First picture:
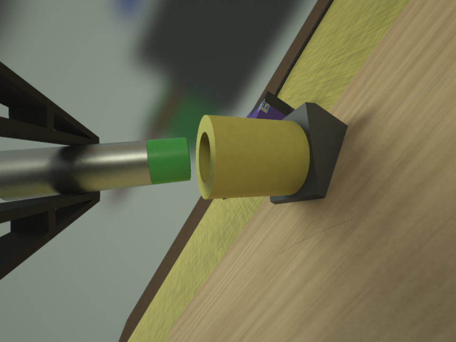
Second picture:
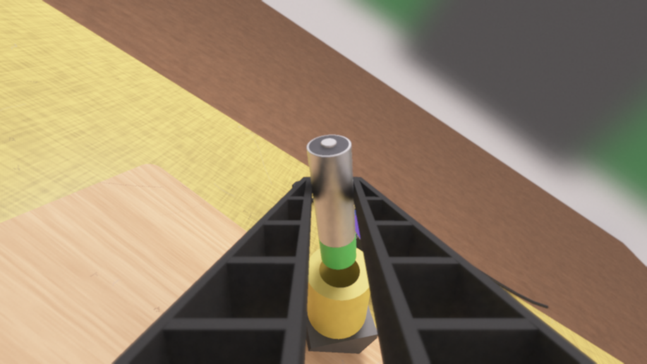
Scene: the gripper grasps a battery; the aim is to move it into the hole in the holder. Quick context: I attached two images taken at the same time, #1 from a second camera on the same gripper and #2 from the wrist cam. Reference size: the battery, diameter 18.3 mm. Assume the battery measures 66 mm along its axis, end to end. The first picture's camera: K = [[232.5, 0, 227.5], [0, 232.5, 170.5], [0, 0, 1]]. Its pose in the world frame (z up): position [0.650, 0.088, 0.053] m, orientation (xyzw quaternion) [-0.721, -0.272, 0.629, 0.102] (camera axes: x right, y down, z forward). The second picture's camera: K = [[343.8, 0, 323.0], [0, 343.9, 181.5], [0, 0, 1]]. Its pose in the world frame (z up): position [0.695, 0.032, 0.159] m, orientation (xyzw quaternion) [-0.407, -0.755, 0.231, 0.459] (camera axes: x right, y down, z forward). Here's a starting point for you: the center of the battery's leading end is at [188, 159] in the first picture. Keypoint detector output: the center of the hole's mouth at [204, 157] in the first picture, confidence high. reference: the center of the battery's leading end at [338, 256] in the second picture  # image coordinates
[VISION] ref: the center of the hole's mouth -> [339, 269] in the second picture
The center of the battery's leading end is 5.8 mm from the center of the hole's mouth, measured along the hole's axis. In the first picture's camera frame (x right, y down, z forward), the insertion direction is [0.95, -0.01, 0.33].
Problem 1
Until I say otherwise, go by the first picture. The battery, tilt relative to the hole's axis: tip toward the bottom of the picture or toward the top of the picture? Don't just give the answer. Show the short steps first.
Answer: Tip at [188, 159]
50 mm back along its center line: [54, 171]
If it were straight, that would be at [47, 157]
The difference has a component of 14.0 px toward the bottom of the picture
At about 2.74 px/mm, that's 14.0 / 2.74 = 5.1 mm
Its back end leans asin(5.1 / 50) = 6° that way, so its tip points toward the top of the picture
Answer: Up
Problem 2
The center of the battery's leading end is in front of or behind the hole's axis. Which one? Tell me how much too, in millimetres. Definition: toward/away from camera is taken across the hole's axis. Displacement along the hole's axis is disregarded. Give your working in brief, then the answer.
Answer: The first picture: tip at [188, 159], hole at [204, 157]
The second picture: tip at [338, 256], hole at [339, 269]
Let g be the gap along the axis, d the offset away from the first picture's camera, and s the offset downward in the first picture
s ≈ 0.7 mm
In the first picture it looks 6.6 mm out along the axis: 0.97 g + 0.23 d = 6.6
In the second picture it looks 6.8 mm out along the axis: 0.58 g + 0.81 d - 0.04 s = 6.8
Solving: g = 5.8 mm, d = 4.3 mm
Answer: Behind, 4.3 mm
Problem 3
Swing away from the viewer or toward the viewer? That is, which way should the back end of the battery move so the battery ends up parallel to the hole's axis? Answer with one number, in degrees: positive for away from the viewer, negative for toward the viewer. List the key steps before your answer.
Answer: If it were straight, the battery would be seen about 81° from end-on
It's seen about 86° from end-on
Its back end leans 86 - 81 = 5° away from the viewer, so its tip points toward the viewer
Answer: -5
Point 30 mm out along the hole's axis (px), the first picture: [125, 156]
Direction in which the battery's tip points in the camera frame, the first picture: [0.97, -0.11, 0.23]
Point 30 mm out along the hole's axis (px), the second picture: [342, 230]
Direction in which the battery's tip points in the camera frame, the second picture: [0.09, 0.82, 0.57]
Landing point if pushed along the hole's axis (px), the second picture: [338, 262]
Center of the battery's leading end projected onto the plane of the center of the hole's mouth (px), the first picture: [201, 159]
